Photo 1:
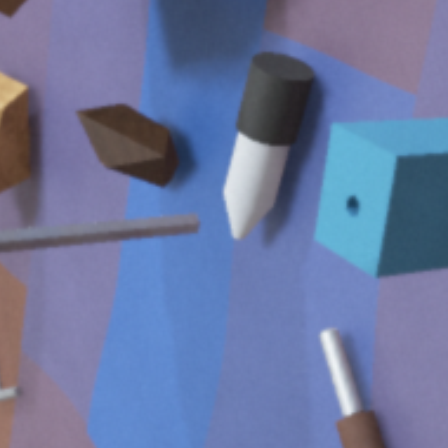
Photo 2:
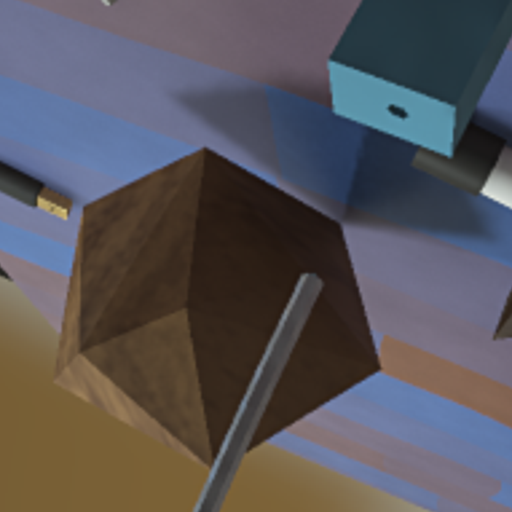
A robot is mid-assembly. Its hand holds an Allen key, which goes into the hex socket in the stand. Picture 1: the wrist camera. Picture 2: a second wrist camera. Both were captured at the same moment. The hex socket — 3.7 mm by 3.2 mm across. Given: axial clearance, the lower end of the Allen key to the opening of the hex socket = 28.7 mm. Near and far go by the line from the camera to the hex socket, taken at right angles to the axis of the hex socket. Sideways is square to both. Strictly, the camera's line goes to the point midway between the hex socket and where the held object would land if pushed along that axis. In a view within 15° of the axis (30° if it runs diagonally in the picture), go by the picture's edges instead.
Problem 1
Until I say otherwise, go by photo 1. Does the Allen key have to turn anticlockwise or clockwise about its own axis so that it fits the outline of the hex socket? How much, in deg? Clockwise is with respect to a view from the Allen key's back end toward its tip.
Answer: Hard to tell from this view: somewhere between 0.0° and 42.0° anticlockwise. I'd look again from closer, or from another side.
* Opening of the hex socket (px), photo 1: (352, 206)
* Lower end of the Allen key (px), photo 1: (195, 223)
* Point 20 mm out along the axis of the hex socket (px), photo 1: (244, 216)
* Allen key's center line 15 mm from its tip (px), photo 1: (99, 232)
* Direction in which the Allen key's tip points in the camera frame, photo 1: [0.82, -0.09, 0.56]
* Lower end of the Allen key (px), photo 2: (313, 277)
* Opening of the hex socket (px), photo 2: (398, 111)
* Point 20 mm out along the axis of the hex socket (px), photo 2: (339, 226)
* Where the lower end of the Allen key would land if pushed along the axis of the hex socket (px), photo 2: (398, 109)
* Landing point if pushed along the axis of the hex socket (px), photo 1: (355, 208)
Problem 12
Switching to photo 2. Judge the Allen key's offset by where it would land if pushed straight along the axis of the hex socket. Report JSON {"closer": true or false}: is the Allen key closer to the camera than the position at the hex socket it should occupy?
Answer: {"closer": true}
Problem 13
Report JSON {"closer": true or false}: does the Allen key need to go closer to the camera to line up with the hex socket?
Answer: {"closer": false}
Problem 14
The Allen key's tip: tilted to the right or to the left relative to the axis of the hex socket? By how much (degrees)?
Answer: 0.0°
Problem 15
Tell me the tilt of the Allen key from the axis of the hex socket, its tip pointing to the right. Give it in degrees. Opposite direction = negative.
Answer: 0.0
